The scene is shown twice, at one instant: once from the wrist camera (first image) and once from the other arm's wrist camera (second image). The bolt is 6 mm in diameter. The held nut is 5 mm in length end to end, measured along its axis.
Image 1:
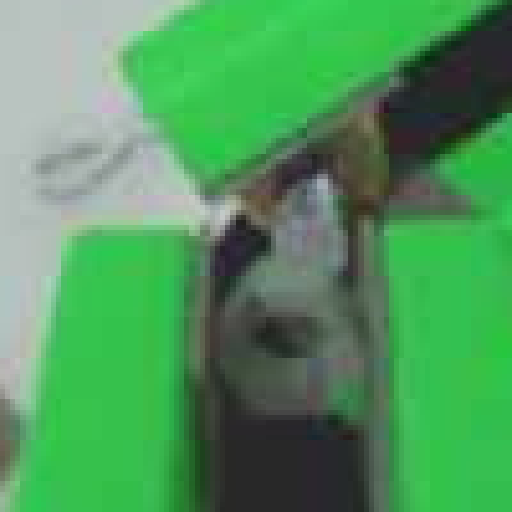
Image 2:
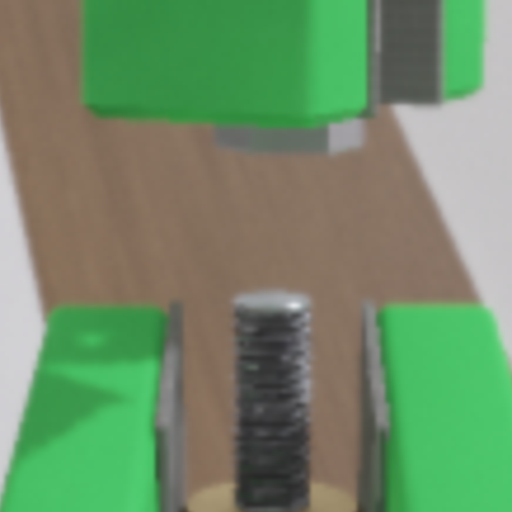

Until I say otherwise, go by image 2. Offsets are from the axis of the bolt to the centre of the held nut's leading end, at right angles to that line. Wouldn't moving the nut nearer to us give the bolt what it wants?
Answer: Yes
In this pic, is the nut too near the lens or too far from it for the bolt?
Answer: Too far
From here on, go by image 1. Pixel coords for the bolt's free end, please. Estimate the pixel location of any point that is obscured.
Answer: [311, 254]
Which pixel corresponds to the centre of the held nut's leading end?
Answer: [289, 319]
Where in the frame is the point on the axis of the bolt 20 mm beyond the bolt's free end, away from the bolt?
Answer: [318, 389]
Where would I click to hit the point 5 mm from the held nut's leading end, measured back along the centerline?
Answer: [289, 354]
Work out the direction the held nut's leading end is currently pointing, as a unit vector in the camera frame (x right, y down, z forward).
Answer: [0.01, -0.34, 0.94]
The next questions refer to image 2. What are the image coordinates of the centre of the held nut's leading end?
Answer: [288, 148]
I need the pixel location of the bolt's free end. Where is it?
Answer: [271, 299]
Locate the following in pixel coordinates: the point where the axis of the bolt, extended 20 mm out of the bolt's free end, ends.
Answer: [271, 23]
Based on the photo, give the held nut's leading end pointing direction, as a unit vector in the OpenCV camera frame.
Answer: [-0.01, 1.00, 0.08]
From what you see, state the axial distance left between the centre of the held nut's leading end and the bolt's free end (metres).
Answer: 0.0109
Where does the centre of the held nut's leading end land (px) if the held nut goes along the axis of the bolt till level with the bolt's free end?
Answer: [288, 295]
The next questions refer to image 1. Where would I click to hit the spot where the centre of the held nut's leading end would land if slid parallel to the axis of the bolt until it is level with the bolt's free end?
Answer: [287, 250]
